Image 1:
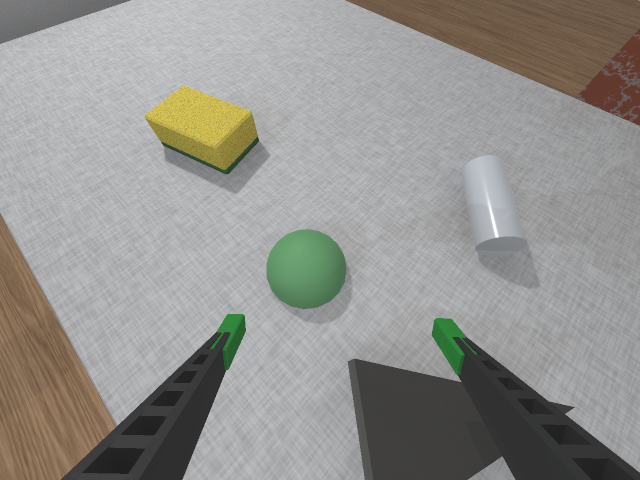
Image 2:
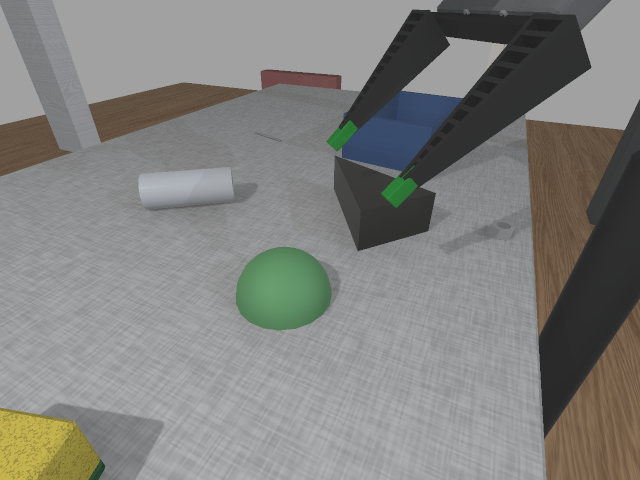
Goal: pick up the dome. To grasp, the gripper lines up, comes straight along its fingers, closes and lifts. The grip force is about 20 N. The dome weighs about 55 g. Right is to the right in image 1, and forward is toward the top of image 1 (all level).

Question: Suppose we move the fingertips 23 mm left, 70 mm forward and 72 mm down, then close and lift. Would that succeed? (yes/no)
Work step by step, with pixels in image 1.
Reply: Open fingertips: (251, 254) and (357, 256)
Their height above the table: 10 mm
Way in: clear.
The fingers overlap it by 33 mm from their tips.
Width at the pads: 66 mm
Once gripped, the pads press on it about 15° from head-on.
Weight: about 55 g
Center of mass: (306, 263)
The pads can hold that.
Answer: yes
